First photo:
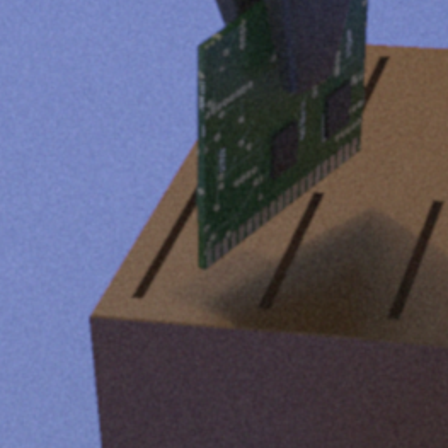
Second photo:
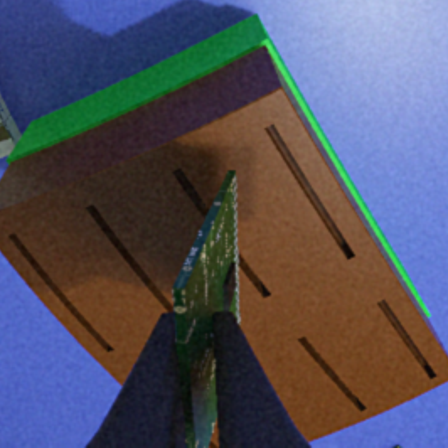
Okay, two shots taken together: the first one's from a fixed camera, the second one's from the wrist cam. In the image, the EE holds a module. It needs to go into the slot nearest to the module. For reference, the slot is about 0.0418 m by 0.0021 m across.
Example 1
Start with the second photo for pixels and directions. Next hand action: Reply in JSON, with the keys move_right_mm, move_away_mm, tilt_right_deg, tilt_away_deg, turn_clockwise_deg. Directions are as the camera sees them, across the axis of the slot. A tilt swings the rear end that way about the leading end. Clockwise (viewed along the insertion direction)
{"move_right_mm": -1.8, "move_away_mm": 0.3, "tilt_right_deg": 11, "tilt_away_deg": 8, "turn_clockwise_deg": -27}
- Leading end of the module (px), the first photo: (281, 207)
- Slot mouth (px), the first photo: (292, 247)
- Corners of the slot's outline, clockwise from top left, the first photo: (313, 191), (325, 192), (269, 309), (257, 308)
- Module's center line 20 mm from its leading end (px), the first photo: (283, 115)
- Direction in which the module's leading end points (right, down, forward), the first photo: [-0.02, 0.76, 0.65]
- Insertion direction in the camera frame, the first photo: [0.05, 0.89, 0.45]
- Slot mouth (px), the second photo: (224, 239)
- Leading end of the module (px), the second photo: (234, 256)
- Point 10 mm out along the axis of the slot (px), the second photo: (226, 265)
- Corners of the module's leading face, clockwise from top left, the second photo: (228, 170), (236, 171), (240, 330), (232, 330)
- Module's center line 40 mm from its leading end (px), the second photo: (194, 372)
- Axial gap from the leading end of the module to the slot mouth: 7.4 mm
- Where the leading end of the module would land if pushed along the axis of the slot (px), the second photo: (232, 237)
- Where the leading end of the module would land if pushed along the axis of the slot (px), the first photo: (283, 246)

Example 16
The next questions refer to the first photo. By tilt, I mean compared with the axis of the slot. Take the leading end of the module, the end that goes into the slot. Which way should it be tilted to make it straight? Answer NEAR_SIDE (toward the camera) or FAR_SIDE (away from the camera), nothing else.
NEAR_SIDE

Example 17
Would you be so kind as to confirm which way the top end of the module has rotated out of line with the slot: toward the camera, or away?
Toward
